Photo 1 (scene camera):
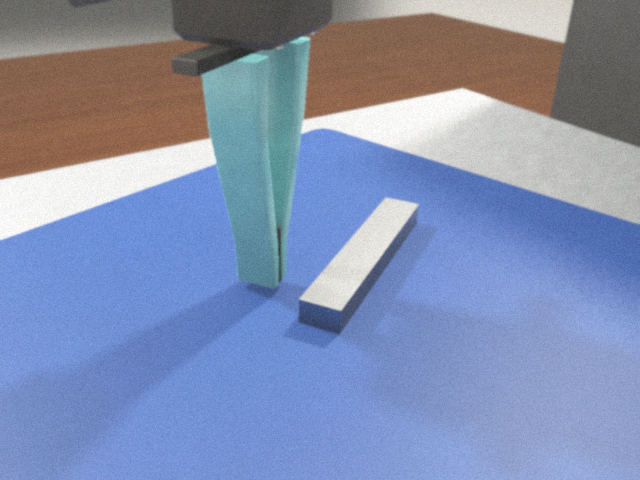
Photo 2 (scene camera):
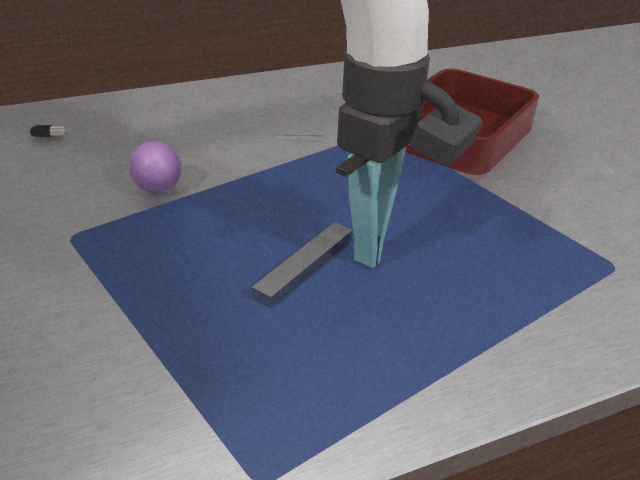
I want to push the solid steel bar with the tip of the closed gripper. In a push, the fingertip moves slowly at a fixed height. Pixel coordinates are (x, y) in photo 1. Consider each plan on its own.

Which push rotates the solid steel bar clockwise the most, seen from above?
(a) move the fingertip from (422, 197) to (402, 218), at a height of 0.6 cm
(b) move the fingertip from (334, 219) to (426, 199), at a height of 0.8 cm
(b)

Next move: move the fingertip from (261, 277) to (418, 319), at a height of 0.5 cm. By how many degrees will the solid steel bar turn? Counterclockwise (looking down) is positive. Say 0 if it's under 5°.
45

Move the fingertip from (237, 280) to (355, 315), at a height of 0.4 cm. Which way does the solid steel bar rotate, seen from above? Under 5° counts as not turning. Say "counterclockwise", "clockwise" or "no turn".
counterclockwise

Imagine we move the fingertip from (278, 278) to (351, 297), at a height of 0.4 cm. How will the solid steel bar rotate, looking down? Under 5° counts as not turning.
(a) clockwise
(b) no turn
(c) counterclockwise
c

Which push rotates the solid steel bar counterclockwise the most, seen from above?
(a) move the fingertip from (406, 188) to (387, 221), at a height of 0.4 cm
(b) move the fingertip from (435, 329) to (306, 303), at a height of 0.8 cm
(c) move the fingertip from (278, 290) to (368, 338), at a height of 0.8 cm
(c)

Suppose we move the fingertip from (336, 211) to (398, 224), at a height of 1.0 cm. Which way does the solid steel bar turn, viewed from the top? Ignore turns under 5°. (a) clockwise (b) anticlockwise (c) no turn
a

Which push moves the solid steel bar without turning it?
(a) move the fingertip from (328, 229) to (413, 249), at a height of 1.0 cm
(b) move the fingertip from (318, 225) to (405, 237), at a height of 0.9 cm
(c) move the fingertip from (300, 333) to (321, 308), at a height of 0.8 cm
(c)

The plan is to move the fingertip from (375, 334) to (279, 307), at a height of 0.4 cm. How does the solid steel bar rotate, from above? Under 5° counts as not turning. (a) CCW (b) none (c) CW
c

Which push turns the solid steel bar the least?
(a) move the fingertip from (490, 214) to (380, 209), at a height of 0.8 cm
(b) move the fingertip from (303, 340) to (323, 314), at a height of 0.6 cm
(b)
